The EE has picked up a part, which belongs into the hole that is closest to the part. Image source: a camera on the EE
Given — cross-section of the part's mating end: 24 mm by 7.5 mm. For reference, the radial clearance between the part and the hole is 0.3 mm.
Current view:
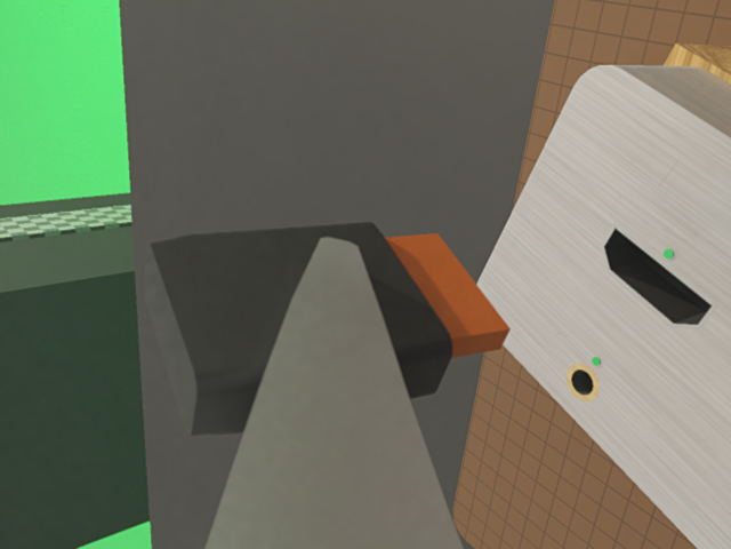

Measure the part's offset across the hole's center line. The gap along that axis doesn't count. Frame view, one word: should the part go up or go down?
down
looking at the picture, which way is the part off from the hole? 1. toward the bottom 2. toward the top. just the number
2
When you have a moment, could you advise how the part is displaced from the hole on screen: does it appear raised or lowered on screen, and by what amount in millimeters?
Raised, 6 mm
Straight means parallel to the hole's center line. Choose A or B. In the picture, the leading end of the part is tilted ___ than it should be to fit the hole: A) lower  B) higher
A
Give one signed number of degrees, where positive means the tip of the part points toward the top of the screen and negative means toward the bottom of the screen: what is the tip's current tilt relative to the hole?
-6
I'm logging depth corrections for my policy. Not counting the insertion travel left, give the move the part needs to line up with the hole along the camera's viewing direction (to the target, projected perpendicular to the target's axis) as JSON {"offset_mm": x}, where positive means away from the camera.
{"offset_mm": -4}
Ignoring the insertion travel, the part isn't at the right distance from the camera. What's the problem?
It's too far from the camera.
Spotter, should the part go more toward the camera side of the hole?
Yes
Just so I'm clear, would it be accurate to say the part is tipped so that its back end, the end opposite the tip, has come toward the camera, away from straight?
No
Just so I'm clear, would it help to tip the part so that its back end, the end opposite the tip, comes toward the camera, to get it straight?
Yes
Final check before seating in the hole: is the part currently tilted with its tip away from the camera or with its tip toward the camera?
It is tilted with its tip 8° toward the camera.
